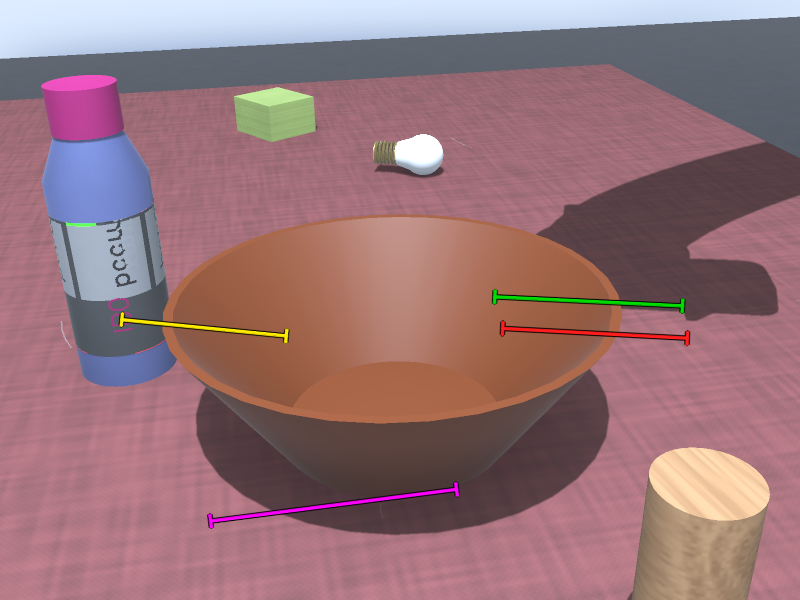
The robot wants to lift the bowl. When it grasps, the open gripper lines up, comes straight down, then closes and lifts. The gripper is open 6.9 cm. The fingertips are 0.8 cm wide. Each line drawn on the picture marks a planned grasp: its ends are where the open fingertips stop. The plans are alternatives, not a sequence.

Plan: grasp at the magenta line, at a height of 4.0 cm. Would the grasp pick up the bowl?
No

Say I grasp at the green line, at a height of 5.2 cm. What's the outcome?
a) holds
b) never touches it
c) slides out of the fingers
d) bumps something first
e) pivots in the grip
e
